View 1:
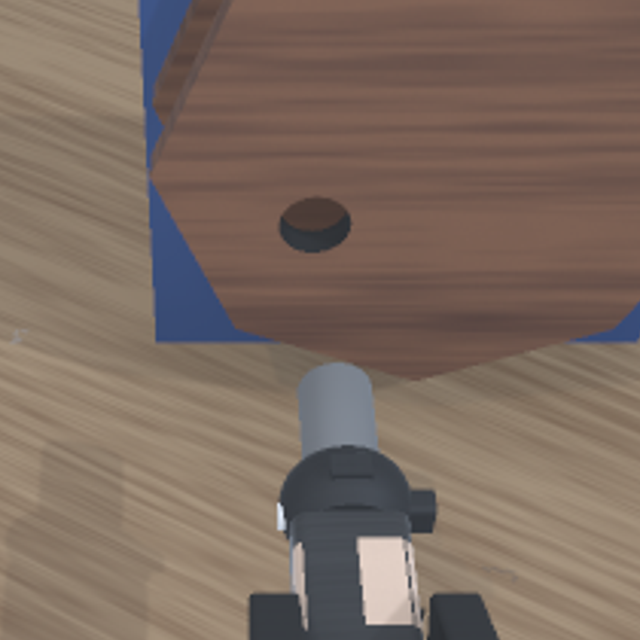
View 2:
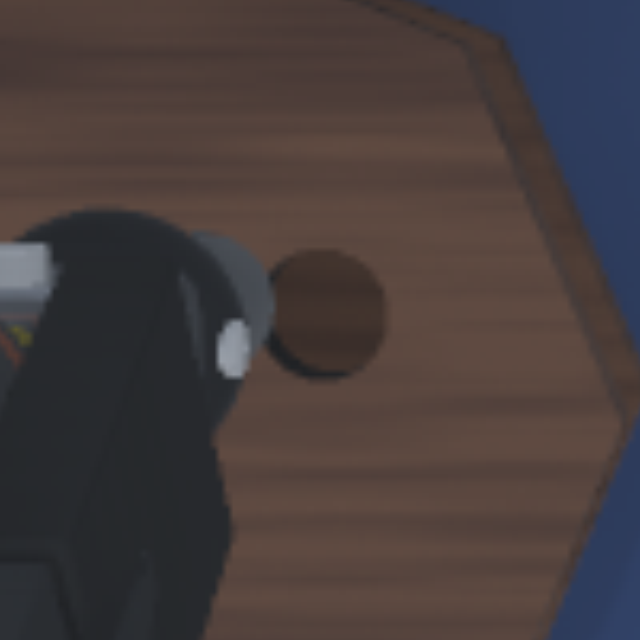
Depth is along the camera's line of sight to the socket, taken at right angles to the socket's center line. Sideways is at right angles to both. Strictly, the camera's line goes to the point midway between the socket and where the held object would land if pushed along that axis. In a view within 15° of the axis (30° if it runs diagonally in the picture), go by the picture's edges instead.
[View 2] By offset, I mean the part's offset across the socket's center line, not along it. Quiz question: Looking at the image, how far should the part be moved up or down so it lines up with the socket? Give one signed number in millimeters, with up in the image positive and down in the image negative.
-5.0 mm
